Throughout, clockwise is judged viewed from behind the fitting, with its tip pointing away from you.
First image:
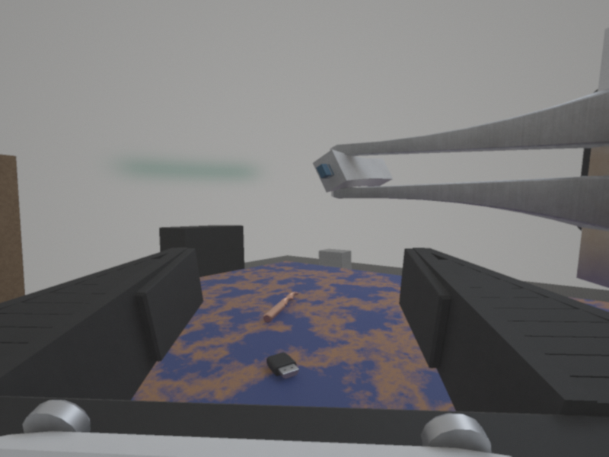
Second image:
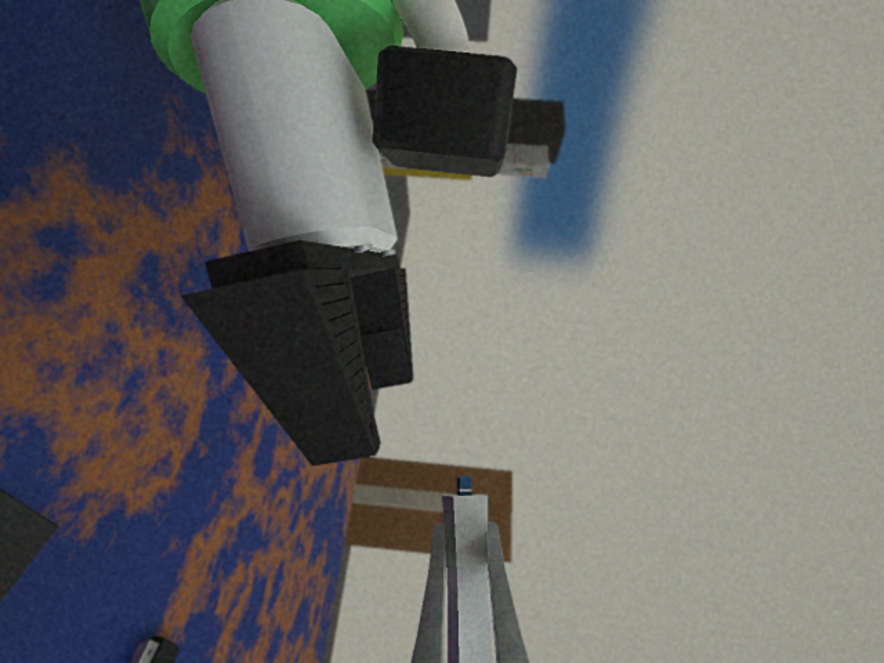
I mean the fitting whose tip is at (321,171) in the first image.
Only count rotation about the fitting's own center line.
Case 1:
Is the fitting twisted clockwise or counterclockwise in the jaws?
Clockwise
